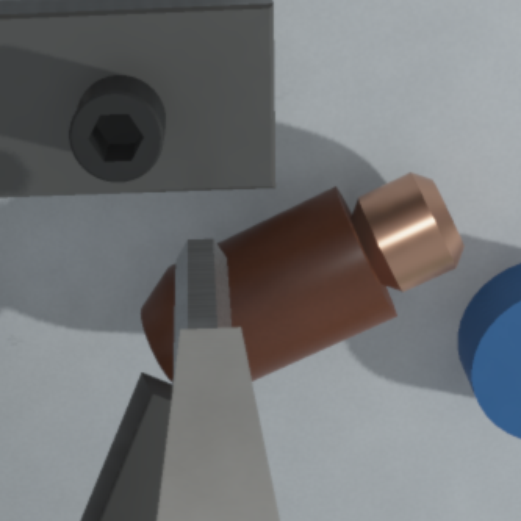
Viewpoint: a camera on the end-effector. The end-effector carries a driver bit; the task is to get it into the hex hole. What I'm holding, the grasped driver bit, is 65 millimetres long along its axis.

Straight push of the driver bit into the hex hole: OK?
Not yet. Swing the driver bit's rear end 2.4° toward the viewer, pivoting on its tip. Shift the driver bit 14 mm to the left and 14 mm toward the viewer. Then slide it straight in.
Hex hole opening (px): (116, 138)
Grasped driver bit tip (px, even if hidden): (201, 257)
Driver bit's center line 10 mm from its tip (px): (202, 289)
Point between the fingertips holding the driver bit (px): (213, 393)
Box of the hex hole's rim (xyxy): [89, 114, 142, 161]
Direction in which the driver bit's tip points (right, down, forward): [0.00, -0.46, 0.89]
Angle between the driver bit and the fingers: 0.0°
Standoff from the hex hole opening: 6 mm
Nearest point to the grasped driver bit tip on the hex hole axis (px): (112, 151)
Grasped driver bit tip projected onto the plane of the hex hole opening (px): (201, 241)
